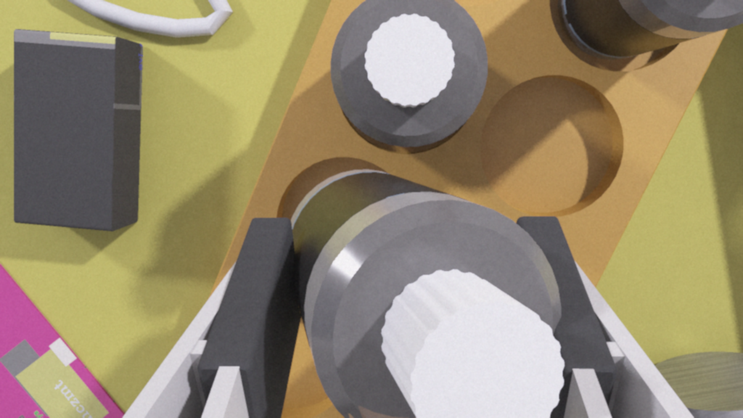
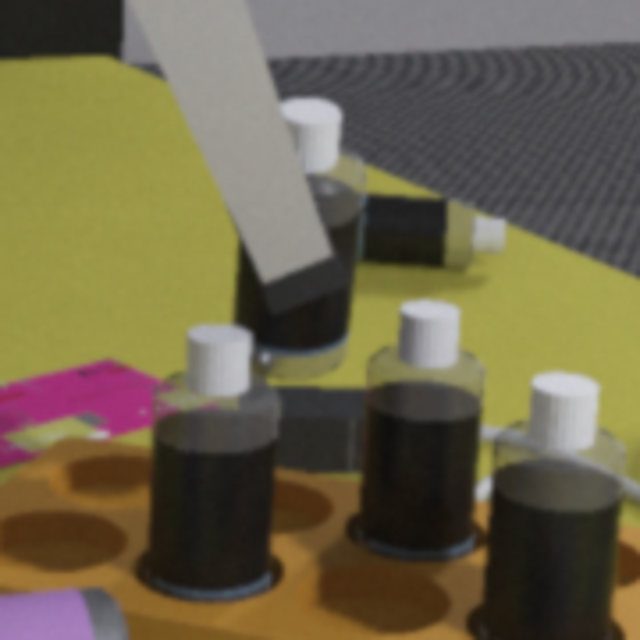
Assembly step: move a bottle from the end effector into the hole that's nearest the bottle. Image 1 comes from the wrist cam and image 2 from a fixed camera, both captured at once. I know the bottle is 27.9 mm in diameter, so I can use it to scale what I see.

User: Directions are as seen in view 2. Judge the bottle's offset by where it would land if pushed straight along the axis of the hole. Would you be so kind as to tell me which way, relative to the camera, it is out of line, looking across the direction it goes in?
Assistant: Toward the camera
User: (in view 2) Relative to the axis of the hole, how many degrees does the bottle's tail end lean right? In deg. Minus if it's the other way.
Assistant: 2
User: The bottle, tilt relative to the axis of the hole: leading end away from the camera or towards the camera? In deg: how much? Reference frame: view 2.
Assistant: 13° away
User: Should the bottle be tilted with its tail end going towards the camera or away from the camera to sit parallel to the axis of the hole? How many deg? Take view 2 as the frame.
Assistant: 13° away
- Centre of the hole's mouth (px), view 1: [344, 225]
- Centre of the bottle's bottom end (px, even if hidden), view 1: [361, 244]
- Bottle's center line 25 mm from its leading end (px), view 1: [390, 275]
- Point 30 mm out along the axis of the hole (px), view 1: [330, 249]
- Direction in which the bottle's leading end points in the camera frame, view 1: [-0.19, -0.13, 0.97]
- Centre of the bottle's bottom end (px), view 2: [288, 352]
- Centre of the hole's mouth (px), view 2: [263, 505]
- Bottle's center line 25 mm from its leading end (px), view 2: [296, 261]
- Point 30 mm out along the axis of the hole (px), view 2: [269, 390]
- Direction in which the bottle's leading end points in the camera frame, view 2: [-0.09, 0.91, 0.42]
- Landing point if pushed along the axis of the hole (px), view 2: [280, 517]
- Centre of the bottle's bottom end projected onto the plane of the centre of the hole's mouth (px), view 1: [372, 212]
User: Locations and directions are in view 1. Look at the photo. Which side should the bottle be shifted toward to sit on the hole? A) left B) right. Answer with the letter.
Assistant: A
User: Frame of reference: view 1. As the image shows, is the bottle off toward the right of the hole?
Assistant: Yes
